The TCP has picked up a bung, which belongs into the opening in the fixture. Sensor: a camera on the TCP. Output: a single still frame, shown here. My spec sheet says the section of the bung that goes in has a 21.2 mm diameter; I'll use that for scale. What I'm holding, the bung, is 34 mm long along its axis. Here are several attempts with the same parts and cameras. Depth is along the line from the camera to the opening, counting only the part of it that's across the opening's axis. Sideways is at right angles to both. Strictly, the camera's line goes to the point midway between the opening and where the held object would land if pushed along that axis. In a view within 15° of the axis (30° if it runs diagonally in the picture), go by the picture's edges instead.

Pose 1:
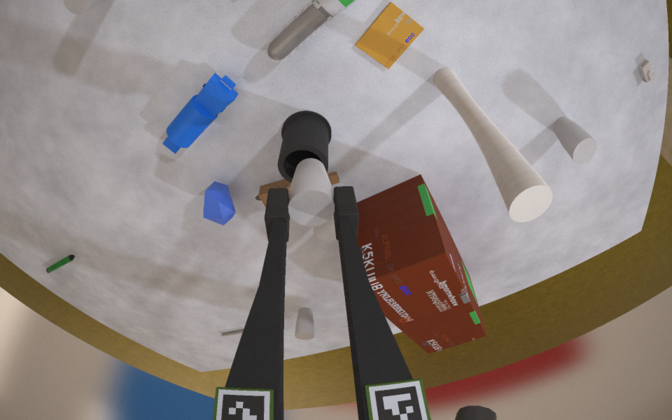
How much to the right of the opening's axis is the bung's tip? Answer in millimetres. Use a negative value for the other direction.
4
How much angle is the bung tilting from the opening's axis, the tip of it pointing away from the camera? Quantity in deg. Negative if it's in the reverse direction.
5
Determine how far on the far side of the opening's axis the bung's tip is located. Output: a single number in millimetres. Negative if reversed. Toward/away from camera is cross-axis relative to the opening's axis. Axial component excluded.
2
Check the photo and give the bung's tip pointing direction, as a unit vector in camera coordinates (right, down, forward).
[-0.08, -0.64, 0.76]

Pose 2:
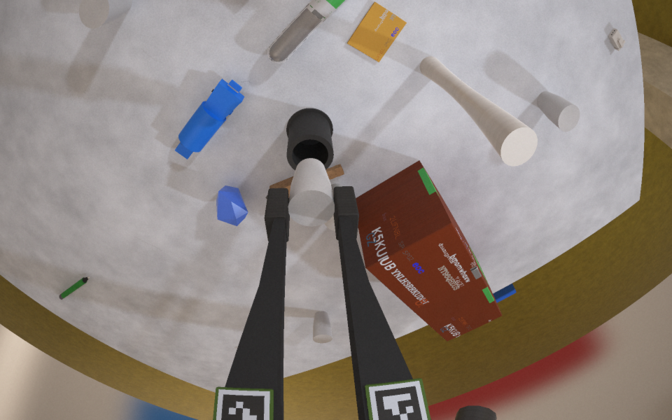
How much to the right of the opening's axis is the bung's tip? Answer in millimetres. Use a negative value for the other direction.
0
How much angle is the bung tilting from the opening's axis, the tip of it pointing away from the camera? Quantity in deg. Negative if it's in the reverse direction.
0
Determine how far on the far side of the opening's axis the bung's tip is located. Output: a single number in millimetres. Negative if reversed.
0
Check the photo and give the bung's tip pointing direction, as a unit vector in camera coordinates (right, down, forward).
[-0.08, -0.64, 0.76]

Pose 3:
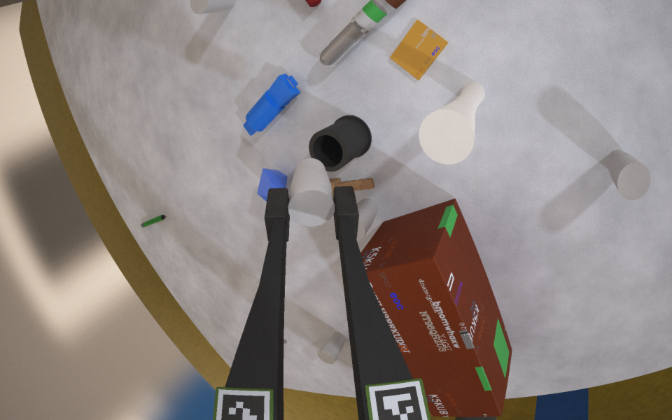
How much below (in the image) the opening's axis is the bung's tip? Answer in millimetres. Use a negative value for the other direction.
4
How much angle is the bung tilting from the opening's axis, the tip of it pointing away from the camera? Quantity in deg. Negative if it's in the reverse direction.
20
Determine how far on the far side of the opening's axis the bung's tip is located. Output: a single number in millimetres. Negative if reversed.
-5
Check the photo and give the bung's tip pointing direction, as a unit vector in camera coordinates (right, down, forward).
[-0.08, -0.64, 0.76]
